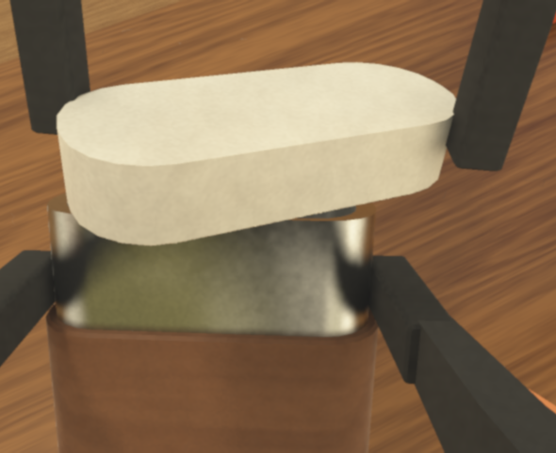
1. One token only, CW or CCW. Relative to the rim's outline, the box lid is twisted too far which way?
CCW

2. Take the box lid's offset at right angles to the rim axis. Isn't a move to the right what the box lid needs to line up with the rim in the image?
No

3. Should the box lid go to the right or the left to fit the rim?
It should go to the left.

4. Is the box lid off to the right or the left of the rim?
It's off to the right.

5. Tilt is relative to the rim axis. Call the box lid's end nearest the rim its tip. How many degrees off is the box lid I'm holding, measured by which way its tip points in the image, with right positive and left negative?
-2°

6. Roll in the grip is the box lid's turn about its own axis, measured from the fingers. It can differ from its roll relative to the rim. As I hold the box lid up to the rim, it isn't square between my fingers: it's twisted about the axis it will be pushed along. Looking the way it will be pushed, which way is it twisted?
Counterclockwise

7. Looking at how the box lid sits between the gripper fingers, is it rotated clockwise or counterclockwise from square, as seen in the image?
Counterclockwise

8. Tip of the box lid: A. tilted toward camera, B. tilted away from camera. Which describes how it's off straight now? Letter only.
B

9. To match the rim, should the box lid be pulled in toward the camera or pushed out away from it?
Pushed out
